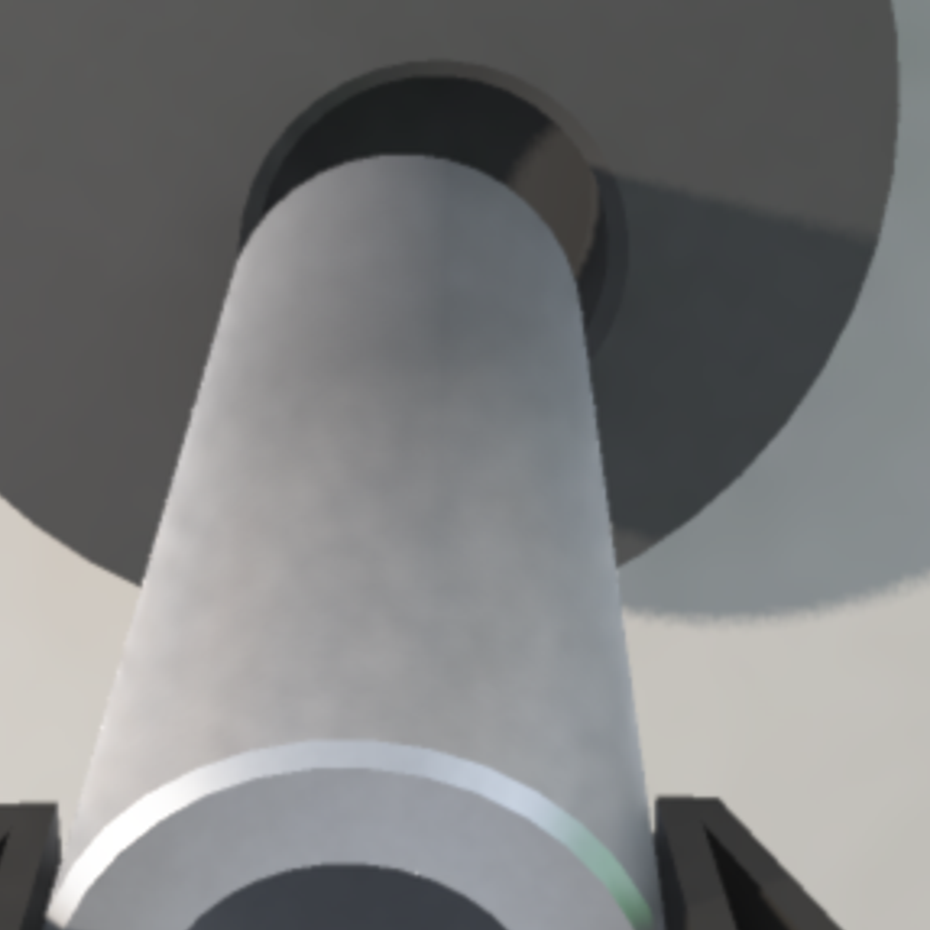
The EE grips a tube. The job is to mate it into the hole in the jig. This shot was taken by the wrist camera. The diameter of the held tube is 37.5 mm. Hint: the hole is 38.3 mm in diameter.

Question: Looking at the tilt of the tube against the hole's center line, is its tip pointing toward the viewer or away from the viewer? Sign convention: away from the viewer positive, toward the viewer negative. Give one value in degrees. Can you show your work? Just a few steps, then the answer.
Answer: If it were straight, the tube would be seen about 18° from end-on
It's seen about 18° from end-on
Its rear end leans 18 - 18 = 0°
=> 0
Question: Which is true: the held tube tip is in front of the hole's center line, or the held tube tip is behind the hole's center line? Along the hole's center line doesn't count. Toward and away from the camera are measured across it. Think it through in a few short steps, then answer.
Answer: Tip at (402, 332), hole at (433, 258)
Gap along the axis ≈ 11.1 mm
Pushed straight in, it lands at (401, 300)
Its miss has a component of 39.1 px away from the viewer
Scale that way ≈ 8.96 px/mm
Offset = 39.1 / 8.96 = 4.4 mm
=> behind
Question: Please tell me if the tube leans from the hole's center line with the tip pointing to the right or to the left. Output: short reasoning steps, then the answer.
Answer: Tip at (402, 332)
50 mm back along its center line: (389, 515)
If it were straight, that would be at (411, 516)
The difference has a component of 22.0 px to the left
At about 11.56 px/mm, that's 22.0 / 11.56 = 1.9 mm
Its rear end leans asin(1.9 / 50) = 2° that way, so its tip points to the right
=> right
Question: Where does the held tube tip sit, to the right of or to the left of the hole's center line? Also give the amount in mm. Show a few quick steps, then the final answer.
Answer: Tip at (402, 332), hole at (433, 258)
Gap along the axis ≈ 11.1 mm
Pushed straight in, it lands at (401, 300)
Its miss has a component of 35.1 px to the left
Scale that way ≈ 9.21 px/mm
Offset = 35.1 / 9.21 = 3.8 mm
=> left, 3.8 mm
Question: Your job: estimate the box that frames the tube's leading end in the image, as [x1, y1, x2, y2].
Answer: [226, 155, 581, 498]
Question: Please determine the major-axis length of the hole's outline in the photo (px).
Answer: 354 px
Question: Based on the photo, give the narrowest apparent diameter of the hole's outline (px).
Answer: 342 px
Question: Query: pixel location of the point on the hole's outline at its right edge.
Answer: (610, 245)
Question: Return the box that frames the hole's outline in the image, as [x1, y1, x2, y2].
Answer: [258, 80, 610, 424]
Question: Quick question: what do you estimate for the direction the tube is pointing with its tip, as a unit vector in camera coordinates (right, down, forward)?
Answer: [0.04, -0.47, 0.88]
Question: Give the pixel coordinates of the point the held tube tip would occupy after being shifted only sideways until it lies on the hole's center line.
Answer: (436, 289)
